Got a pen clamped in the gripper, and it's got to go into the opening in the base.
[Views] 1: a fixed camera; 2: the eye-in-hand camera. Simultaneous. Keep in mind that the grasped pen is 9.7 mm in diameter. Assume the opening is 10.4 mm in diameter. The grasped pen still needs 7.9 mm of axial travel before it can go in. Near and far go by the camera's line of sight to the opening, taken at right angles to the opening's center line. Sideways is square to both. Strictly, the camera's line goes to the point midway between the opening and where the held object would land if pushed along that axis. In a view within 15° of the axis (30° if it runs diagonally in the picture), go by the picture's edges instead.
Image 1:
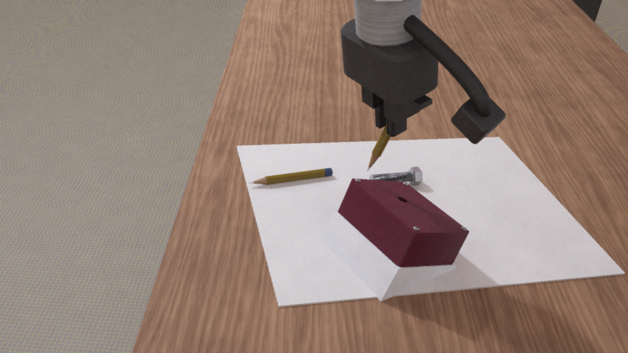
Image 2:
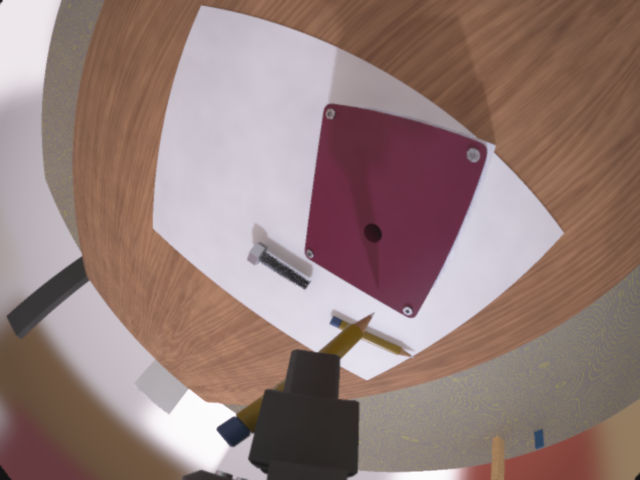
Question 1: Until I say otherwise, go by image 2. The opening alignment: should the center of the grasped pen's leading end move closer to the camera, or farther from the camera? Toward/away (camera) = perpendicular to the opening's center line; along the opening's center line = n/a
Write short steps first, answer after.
Image 2: leading end at x=374, y=312, opening at x=372, y=233
Image 1: leading end at x=367, y=171, opening at x=402, y=199
Let g be the gap along the axis, d the offset away from image 2's camera, and s the offset to the right in image 2
s ≈ 30.3 mm
In image 2 it looks 24.9 mm out along the axis: 0.56 g + 0.81 d - 0.18 s = 24.9
In image 1 it looks 10.9 mm out along the axis: 0.95 g + 0.27 d - 0.17 s = 10.9
Solving: g = 7.8 mm, d = 32.1 mm
Answer: Closer
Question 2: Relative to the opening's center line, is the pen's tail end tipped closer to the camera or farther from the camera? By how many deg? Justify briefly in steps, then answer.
If it were straight, the pen would be seen about 47° from end-on
It's seen about 45° from end-on
Its tail end leans 47 - 45 = 2° closer to the camera, so its leading end points farther from the camera
Answer: Closer, 2°
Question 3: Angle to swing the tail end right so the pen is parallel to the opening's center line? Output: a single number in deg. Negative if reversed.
4
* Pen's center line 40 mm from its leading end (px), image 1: x=385, y=135
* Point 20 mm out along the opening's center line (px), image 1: x=410, y=181
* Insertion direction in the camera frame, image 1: [-0.36, 0.87, 0.34]
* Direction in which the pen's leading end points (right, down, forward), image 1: [-0.42, 0.85, 0.33]
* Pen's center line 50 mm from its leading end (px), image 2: x=314, y=369
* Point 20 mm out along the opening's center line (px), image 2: x=352, y=248
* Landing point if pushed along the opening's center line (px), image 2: x=380, y=305
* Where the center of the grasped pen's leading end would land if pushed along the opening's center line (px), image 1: x=364, y=178
